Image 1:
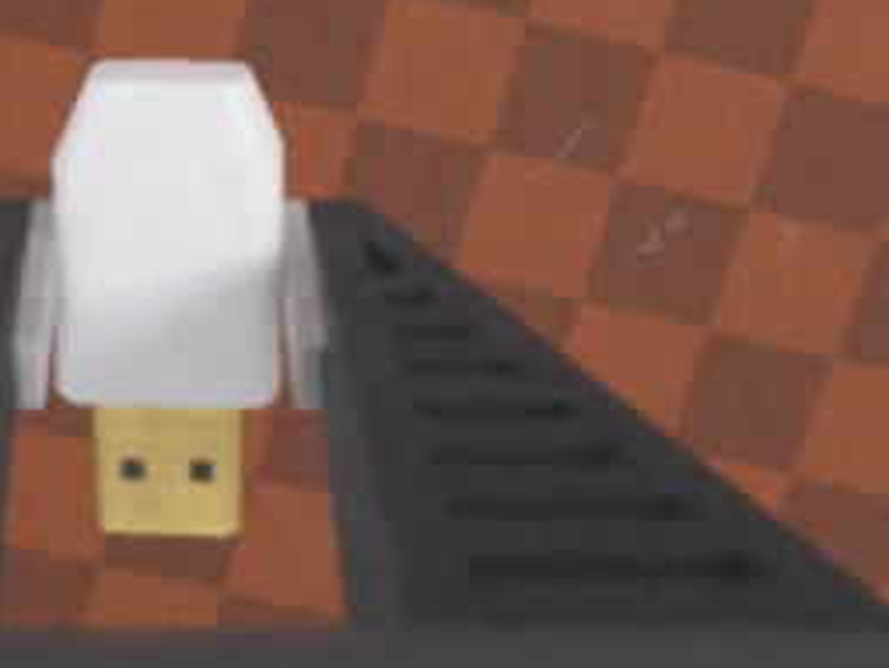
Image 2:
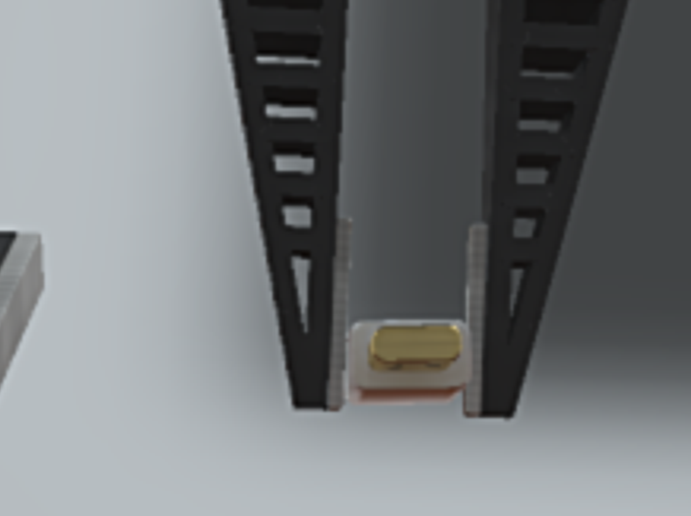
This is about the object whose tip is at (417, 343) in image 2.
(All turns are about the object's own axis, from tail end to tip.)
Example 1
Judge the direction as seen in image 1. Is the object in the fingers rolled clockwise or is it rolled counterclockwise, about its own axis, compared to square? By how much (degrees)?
3.7° clockwise
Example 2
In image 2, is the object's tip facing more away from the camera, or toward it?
toward
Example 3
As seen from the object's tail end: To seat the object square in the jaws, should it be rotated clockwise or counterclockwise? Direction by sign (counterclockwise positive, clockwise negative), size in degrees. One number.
3.7
